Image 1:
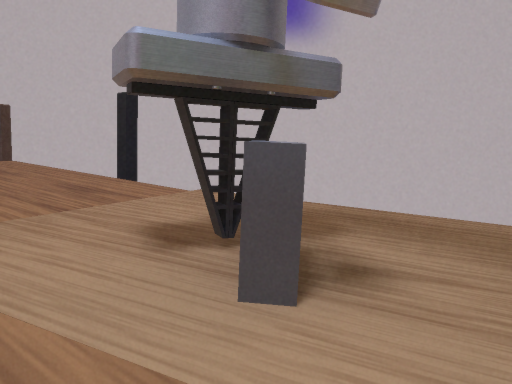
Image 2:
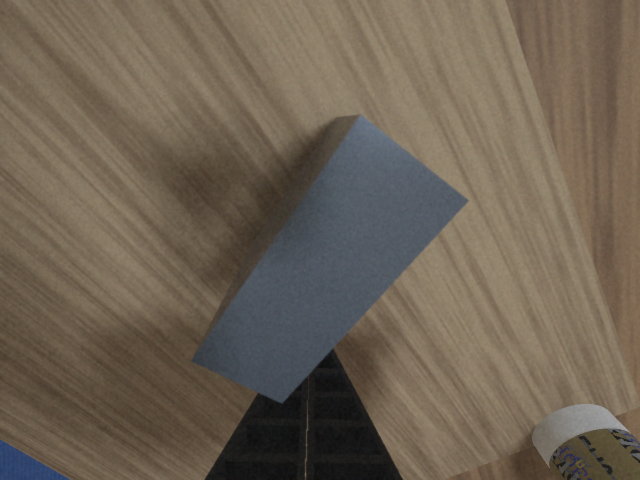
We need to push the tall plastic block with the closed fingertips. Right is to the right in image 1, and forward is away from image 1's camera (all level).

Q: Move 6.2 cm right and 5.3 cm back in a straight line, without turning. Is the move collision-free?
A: No
